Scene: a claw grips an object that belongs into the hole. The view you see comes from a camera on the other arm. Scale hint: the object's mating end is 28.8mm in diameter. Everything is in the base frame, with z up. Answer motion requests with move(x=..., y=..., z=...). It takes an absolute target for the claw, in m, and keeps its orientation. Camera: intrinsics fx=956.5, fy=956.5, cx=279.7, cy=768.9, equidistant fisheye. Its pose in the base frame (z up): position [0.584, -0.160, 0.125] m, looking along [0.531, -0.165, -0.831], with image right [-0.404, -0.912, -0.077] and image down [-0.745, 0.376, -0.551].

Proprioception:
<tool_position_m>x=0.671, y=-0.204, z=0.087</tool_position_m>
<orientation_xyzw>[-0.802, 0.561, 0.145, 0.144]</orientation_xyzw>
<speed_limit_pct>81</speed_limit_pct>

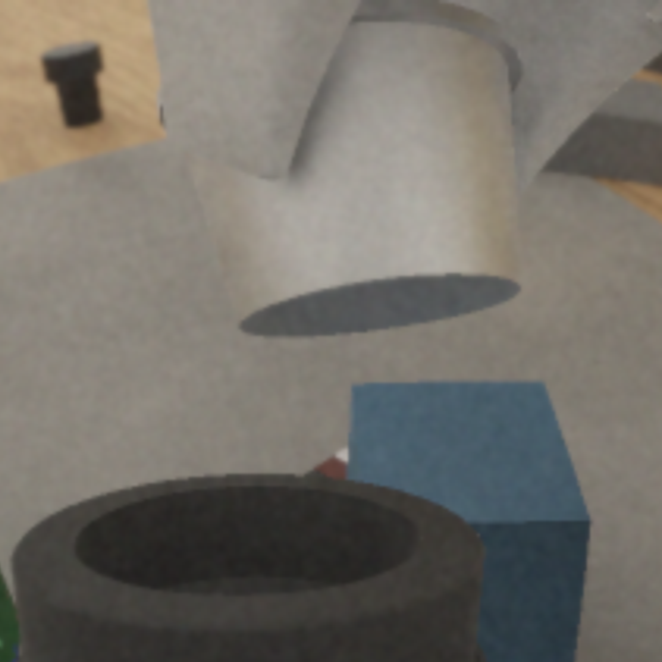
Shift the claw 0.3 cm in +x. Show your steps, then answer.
Now at x=0.671, y=-0.204, z=0.087
Move by x=0.003, y=0.000, z=0.000
x: 0.671 + 0.003 = 0.674
y: -0.204 + 0.000 = -0.204
z: 0.087 + 0.000 = 0.087
=> move(x=0.674, y=-0.204, z=0.087)
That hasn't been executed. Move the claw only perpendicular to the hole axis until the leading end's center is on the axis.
move(x=0.663, y=-0.187, z=0.094)
